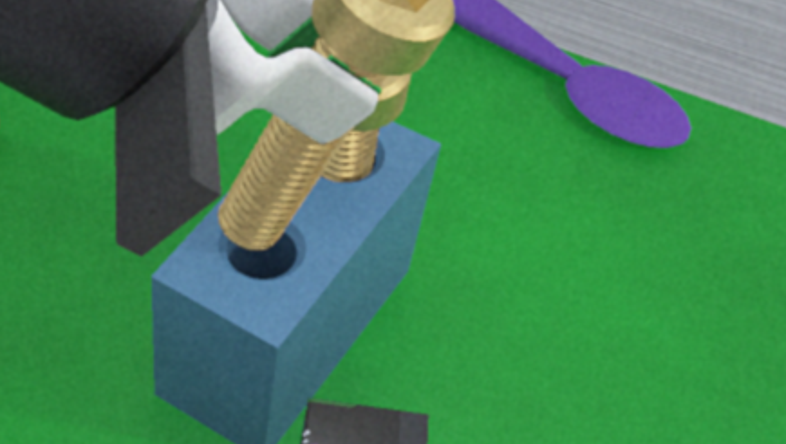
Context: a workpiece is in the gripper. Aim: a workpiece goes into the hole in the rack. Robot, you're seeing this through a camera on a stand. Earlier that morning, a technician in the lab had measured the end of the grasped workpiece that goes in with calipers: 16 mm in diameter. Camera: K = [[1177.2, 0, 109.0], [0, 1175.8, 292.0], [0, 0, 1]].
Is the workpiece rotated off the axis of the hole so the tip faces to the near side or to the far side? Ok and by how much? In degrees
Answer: far side, 1 deg
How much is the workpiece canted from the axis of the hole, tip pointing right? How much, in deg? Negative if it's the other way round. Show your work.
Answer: Tip at [248, 224]
50 mm back along its center line: [336, 83]
If it were straight, that would be at [260, 66]
The difference has a component of 77.3 px right
At about 4.96 px/mm, that's 77.3 / 4.96 = 15.6 mm
Its top leans asin(15.6 / 50) = 18° that way, so its tip points left
Answer: -18
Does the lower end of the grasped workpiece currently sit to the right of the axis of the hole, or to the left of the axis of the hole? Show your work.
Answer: Tip at [248, 224], hole at [262, 246]
Gap along the axis ≈ 4.0 mm
Pushed straight in, it lands at [247, 235]
Its miss has a component of 15.7 px left
Scale that way ≈ 4.21 px/mm
Offset = 15.7 / 4.21 = 3.7 mm
Answer: left
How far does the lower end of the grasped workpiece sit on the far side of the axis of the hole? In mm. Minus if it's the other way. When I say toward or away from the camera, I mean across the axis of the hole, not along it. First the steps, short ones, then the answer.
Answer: Tip at [248, 224], hole at [262, 246]
Gap along the axis ≈ 4.0 mm
Pushed straight in, it lands at [247, 235]
Its miss has a component of 9.9 px to the far side
Scale that way ≈ 3.23 px/mm
Offset = 9.9 / 3.23 = 3.1 mm
Answer: 3.1
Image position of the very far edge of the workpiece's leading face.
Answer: [250, 201]
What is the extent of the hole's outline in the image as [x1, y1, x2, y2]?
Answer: [226, 219, 297, 274]
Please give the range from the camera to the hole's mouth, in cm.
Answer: 28.3 cm
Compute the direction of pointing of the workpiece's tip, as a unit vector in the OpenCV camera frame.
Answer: [-0.26, 0.53, 0.81]
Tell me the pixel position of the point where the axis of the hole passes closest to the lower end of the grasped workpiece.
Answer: [263, 235]
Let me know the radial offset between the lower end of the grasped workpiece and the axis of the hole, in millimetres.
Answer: 4.8 mm
